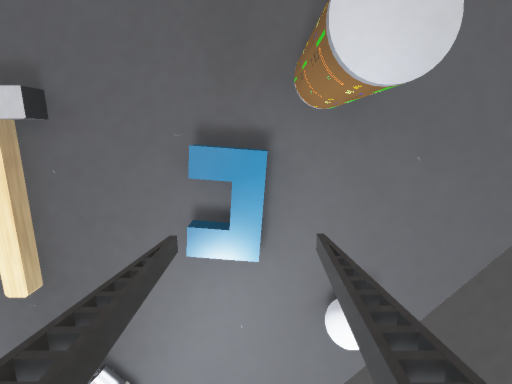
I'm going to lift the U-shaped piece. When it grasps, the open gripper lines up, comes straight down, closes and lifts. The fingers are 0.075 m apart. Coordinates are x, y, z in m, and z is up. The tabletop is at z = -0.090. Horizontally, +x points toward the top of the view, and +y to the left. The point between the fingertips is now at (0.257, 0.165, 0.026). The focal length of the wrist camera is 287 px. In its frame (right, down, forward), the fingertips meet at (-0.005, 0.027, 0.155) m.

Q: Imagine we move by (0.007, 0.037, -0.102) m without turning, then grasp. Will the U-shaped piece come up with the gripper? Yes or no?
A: No
